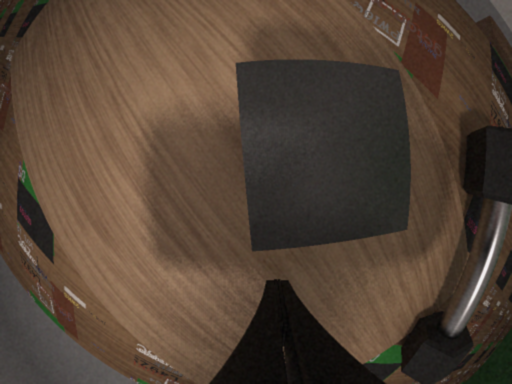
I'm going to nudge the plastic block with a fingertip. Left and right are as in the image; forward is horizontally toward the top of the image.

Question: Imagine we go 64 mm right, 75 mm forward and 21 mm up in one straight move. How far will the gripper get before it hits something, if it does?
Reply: About 47 mm
